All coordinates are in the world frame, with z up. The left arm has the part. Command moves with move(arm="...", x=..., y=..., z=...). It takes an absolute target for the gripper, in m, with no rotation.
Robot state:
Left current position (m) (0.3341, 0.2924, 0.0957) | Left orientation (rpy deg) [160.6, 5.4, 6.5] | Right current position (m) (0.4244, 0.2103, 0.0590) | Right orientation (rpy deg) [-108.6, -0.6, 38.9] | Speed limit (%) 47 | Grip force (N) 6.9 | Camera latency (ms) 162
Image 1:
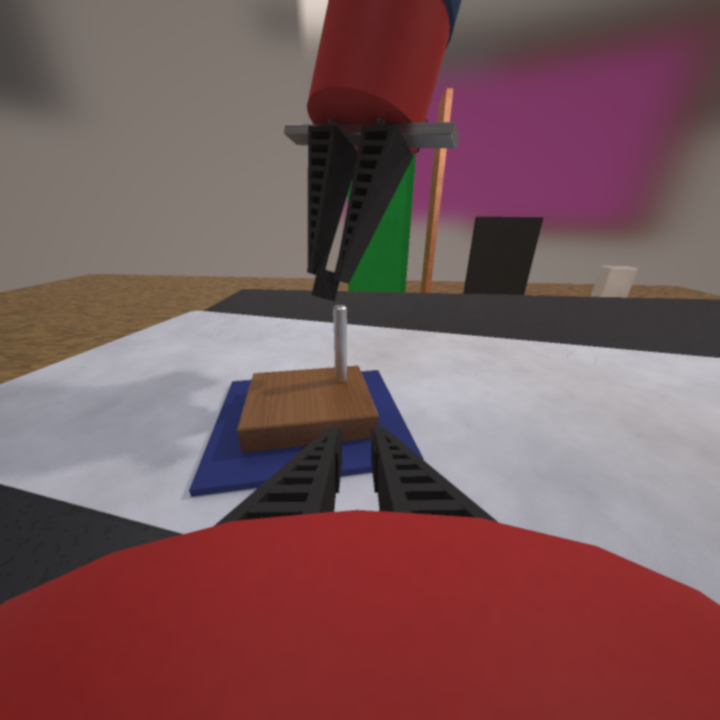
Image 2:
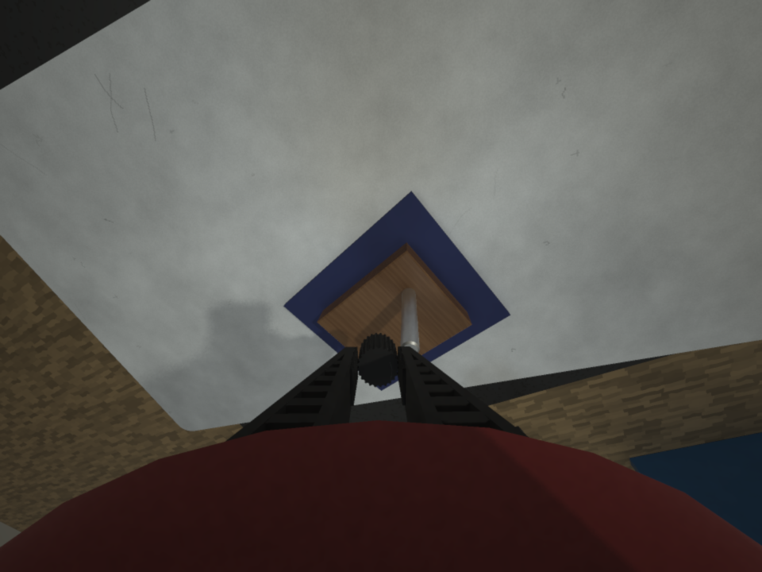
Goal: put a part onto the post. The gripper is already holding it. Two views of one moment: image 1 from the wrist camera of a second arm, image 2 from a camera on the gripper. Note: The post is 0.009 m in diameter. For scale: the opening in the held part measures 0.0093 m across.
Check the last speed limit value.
47%
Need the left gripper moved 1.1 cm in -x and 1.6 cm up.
move(arm="left", x=0.3231, y=0.2924, z=0.1117)
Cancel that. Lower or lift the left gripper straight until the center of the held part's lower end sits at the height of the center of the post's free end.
move(arm="left", x=0.3341, y=0.2924, z=0.0927)
